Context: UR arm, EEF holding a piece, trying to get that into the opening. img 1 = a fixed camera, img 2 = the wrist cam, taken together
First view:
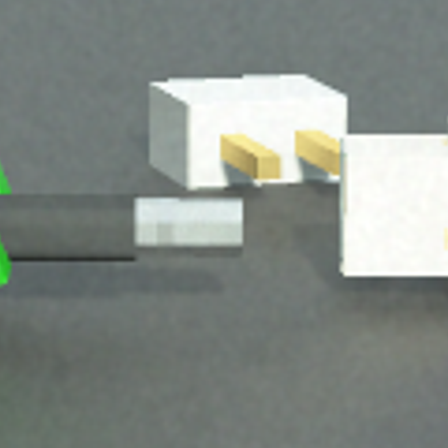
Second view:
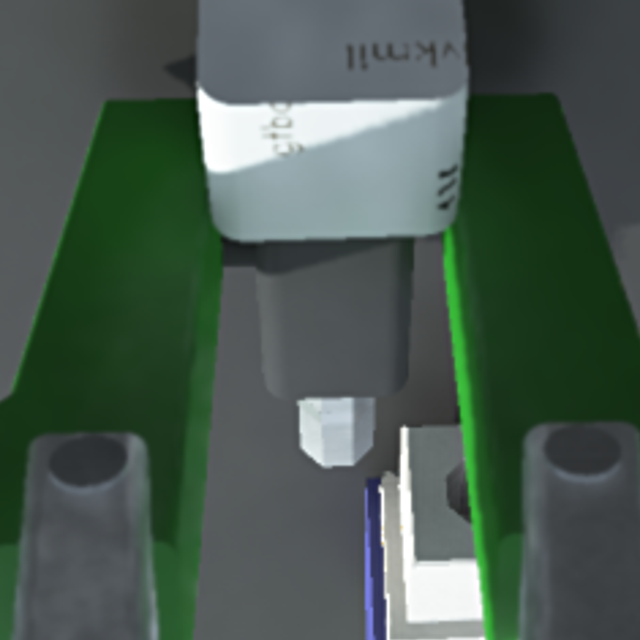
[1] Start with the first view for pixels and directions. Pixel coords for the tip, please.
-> [243, 227]
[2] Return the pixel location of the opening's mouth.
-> [341, 204]
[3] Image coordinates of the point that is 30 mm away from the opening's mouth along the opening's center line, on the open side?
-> [117, 203]
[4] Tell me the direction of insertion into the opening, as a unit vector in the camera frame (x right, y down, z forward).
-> [1.00, 0.01, -0.04]
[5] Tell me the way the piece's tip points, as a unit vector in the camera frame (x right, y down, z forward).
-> [1.00, 0.01, -0.04]
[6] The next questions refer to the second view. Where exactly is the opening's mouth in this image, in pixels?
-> [483, 490]
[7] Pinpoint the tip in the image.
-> [336, 434]
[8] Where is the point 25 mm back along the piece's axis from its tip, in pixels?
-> [334, 299]
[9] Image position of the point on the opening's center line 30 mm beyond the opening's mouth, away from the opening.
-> [502, 342]
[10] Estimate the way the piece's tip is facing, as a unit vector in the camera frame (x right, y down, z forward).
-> [-0.02, 0.63, 0.78]
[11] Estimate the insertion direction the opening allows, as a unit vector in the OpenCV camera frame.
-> [-0.02, 0.63, 0.78]
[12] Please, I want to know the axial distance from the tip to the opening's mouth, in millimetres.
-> 13.2
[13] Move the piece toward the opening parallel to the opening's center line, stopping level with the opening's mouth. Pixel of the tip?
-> [337, 494]
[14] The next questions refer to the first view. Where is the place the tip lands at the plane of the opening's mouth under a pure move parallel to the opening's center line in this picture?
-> [344, 228]
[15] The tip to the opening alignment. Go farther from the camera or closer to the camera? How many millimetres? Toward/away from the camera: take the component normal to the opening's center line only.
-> 14.8 mm farther
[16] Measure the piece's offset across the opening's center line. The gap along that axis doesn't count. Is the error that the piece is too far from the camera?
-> No
